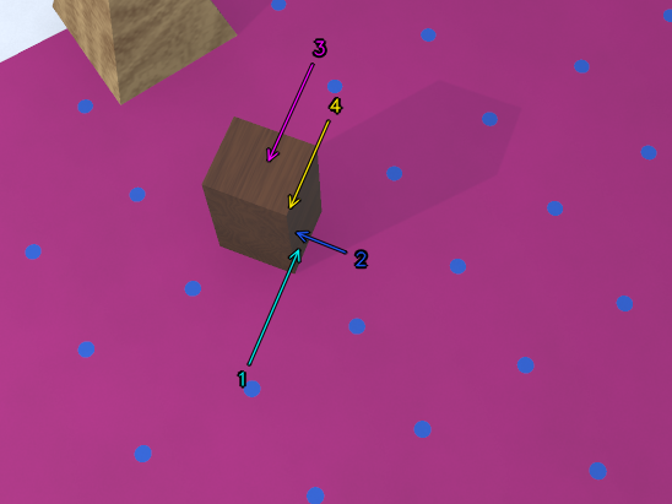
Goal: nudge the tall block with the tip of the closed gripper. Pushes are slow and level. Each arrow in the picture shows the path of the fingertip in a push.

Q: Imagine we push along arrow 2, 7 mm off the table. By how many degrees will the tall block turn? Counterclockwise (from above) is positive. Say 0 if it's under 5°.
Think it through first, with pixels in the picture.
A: The push goes from (345, 252) to (297, 233).
In the picture, it goes mostly left.
The center of mass is at (265, 198). Projected to the push's height, it's at (269, 222).
The push's line passes through the center of mass.
Pushing left, through the center of mass, slides it with almost no turn.
Answer: 0
